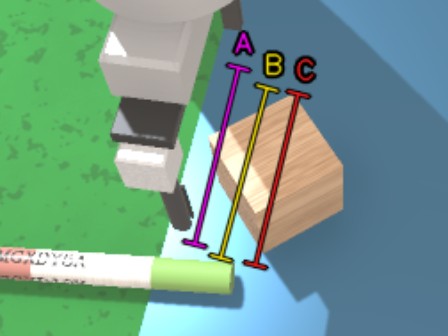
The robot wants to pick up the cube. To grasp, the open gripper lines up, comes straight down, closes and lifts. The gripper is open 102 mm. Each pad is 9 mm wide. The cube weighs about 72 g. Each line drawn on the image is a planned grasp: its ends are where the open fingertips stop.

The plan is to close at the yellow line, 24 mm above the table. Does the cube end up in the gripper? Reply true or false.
false
